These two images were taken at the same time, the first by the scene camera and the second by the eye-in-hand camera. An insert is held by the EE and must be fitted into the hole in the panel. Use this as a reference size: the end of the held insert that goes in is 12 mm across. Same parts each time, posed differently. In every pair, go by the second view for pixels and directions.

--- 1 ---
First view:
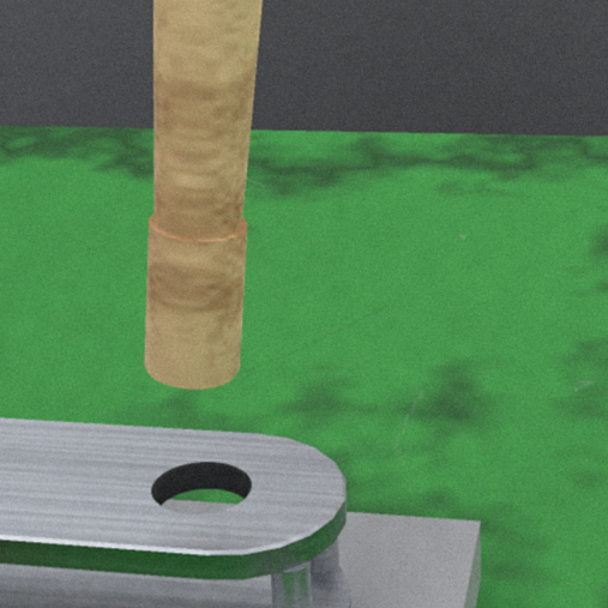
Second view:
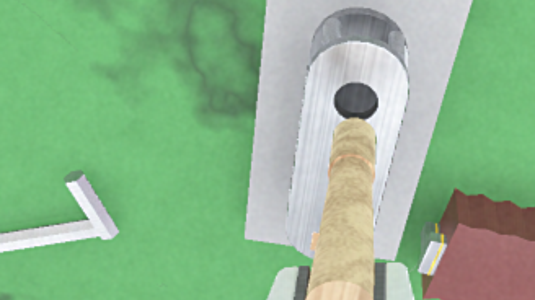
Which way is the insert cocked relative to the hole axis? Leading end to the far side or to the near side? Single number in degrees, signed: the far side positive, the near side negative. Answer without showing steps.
6.1
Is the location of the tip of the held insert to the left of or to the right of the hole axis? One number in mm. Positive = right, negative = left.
0.0
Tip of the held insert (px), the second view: [354, 137]
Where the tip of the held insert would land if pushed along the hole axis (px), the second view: [356, 102]
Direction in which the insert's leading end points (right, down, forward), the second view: [-0.01, -0.64, 0.77]

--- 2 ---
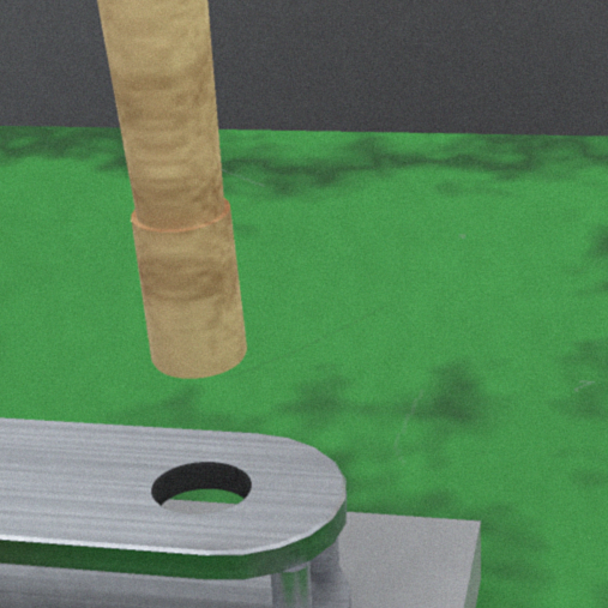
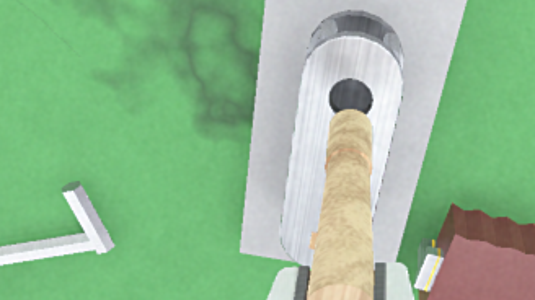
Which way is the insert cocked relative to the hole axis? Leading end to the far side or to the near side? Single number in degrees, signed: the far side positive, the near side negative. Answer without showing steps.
-2.6
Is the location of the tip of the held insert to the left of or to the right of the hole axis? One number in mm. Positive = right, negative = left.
0.8
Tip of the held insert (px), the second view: [350, 128]
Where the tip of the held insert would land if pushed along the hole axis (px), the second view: [354, 96]
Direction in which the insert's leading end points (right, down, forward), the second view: [-0.03, -0.68, 0.73]

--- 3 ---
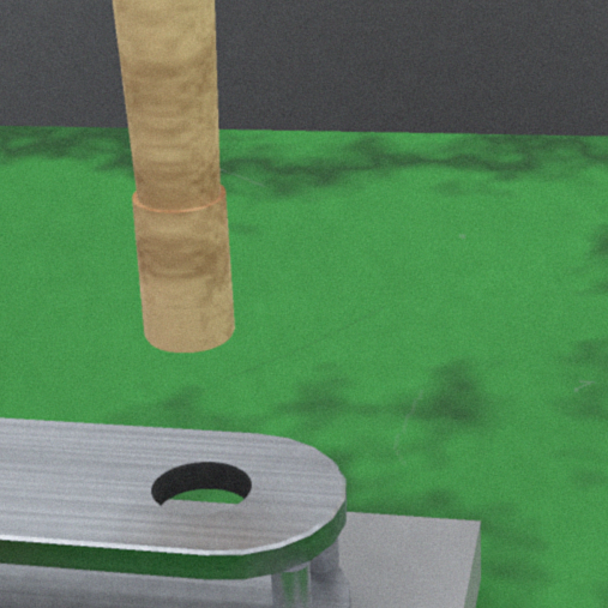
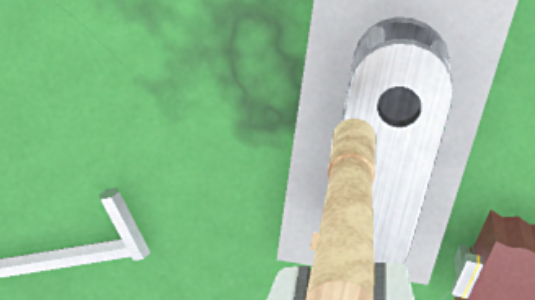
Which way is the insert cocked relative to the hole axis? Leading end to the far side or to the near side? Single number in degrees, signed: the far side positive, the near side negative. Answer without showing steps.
0.0
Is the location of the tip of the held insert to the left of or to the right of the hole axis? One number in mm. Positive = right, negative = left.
-12.3
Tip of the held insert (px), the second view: [354, 137]
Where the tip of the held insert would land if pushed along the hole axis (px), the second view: [357, 109]
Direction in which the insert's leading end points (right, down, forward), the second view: [-0.01, -0.64, 0.77]

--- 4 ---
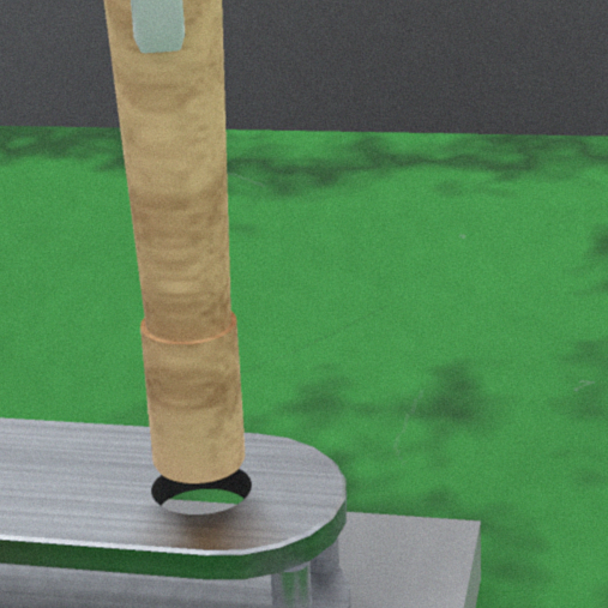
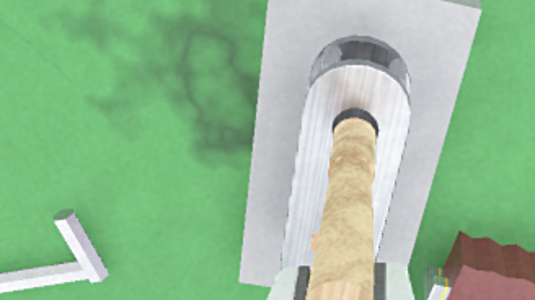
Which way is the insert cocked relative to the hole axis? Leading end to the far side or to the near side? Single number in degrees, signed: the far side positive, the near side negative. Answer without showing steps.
0.0
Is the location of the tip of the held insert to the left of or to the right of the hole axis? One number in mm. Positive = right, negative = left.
0.0
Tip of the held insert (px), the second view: [354, 137]
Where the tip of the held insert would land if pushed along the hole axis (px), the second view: [355, 129]
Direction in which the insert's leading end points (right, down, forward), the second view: [-0.01, -0.64, 0.77]
